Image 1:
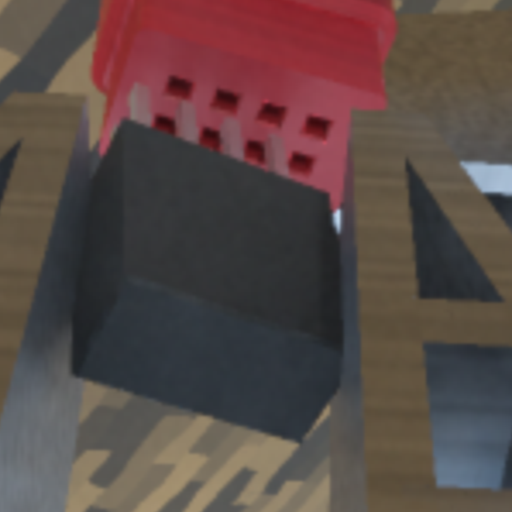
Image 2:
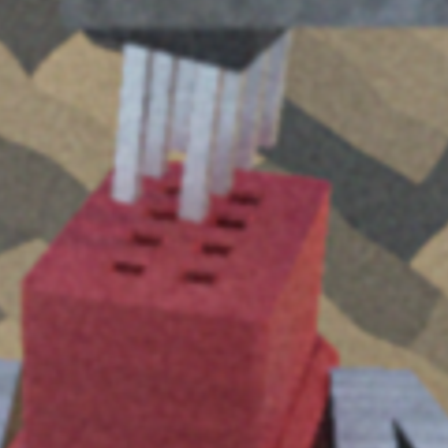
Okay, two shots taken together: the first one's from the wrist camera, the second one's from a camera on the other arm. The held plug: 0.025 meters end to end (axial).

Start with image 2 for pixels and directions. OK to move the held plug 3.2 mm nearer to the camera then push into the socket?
Not yet. Tilt the held plug's rear end 4° to the left and 4° further from the camera, pivoting on its tip. Twist it 8° anticlockwise, as seen from its rear end. Then make that move, and push it straight in.
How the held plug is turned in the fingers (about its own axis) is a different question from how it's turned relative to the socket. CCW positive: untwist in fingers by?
+24°
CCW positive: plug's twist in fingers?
-24°
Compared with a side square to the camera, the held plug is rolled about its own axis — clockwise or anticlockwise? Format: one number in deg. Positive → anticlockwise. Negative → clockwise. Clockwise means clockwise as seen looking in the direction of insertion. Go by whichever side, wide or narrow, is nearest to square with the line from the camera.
-18
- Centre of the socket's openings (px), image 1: (241, 127)
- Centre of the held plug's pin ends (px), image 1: (197, 135)
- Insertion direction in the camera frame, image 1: [0.00, -0.65, 0.76]
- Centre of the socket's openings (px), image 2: (187, 229)
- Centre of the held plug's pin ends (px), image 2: (198, 168)
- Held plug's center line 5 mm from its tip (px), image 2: (209, 73)
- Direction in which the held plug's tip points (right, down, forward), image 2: [-0.12, 0.78, 0.62]
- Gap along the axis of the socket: 2.0 mm
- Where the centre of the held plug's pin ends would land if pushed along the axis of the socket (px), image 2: (196, 206)
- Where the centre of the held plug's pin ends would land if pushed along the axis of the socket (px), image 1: (197, 119)
